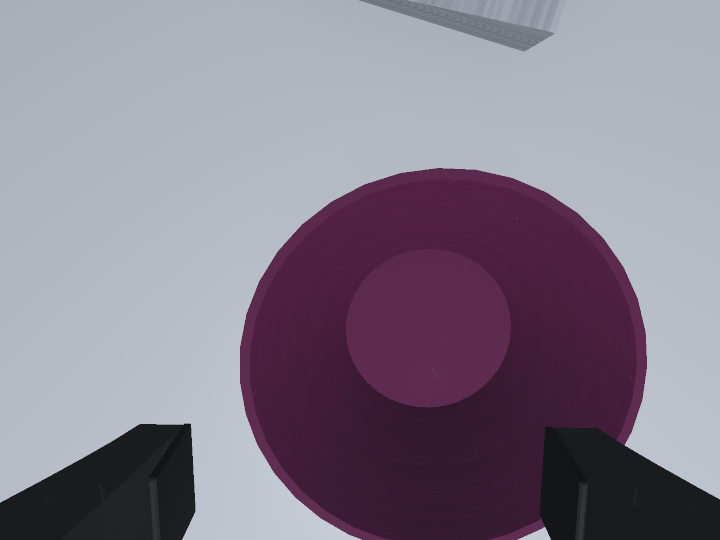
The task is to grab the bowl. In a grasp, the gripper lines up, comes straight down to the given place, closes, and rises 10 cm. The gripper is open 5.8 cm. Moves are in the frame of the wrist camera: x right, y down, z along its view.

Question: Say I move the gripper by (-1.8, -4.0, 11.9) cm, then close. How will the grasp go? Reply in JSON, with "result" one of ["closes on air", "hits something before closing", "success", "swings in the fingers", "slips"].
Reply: {"result": "swings in the fingers"}
